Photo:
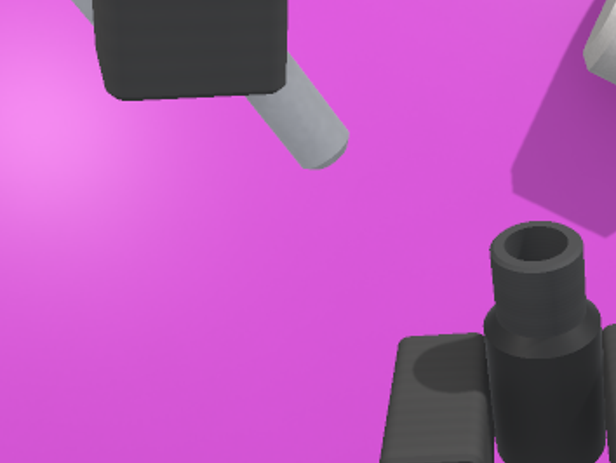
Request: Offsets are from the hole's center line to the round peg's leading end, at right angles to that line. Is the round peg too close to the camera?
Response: Yes.

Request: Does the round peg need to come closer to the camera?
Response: No.

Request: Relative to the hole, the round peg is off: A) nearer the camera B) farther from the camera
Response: A

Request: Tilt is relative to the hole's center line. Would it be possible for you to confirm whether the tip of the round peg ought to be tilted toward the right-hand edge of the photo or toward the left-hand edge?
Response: It ought to be tilted toward the left-hand edge.

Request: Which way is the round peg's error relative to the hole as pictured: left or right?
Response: Left
